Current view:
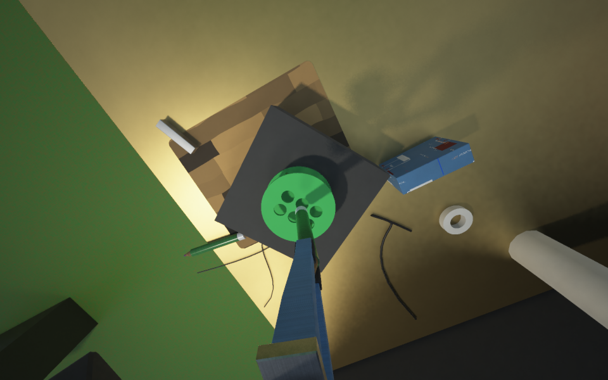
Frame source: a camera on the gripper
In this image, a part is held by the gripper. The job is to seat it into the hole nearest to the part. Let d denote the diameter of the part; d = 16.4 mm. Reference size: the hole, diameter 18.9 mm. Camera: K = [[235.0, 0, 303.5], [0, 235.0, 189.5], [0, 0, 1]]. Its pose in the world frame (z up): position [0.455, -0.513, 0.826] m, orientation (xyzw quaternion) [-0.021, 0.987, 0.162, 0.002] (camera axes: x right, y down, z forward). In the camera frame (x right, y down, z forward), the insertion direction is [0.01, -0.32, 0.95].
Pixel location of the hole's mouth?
(302, 204)
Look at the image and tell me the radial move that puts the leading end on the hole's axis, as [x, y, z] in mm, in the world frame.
[-0.9, -1.0, 0.0]
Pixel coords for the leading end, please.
(301, 211)
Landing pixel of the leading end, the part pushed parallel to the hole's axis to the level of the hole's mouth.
(301, 205)
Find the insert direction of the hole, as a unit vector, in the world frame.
[0.00, 0.00, -1.00]
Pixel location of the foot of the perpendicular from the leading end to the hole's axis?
(301, 210)
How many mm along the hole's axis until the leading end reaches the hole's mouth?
Hard to tell from this far: probably 0 to 28 mm. A closer look would settle it.
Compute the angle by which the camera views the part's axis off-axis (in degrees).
21°
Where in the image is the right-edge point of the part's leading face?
(306, 211)
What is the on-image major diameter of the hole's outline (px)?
13 px
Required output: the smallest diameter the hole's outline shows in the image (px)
12 px
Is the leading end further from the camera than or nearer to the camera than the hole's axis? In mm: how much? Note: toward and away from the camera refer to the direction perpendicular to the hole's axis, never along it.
Further, 1 mm
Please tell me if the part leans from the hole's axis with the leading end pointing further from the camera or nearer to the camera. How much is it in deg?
Further, 4°
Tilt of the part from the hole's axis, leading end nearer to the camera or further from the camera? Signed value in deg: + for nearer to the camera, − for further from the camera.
-4
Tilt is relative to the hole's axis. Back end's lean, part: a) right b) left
a
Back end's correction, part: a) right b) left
b
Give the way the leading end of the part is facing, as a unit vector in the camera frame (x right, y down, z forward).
[-0.07, -0.26, 0.96]
